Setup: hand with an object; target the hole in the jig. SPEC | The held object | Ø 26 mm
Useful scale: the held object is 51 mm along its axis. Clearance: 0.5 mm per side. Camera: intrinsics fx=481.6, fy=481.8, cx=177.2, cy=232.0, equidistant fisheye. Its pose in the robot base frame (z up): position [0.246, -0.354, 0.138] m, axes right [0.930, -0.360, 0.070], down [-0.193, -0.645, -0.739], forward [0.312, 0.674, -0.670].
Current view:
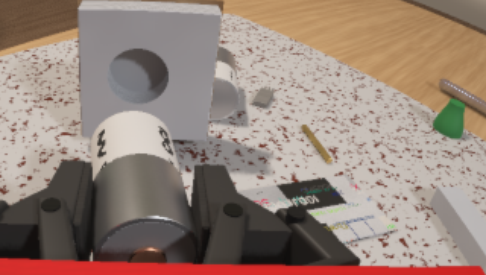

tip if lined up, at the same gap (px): (131, 160)

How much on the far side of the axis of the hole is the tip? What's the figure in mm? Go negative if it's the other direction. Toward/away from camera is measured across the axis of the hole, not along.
-5
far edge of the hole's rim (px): (135, 103)
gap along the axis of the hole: 66 mm

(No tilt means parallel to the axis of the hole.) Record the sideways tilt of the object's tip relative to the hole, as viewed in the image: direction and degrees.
Left, 6°
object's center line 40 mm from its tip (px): (143, 231)
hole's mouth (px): (137, 77)

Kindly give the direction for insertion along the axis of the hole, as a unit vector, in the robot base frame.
[0.33, 0.95, 0.00]

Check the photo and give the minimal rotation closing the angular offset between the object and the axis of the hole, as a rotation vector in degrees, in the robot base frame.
[0, 0, -6]
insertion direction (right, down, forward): [-0.04, -0.67, 0.74]
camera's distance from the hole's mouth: 21.5 cm
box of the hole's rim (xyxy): [107, 48, 168, 103]
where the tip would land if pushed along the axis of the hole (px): (137, 66)
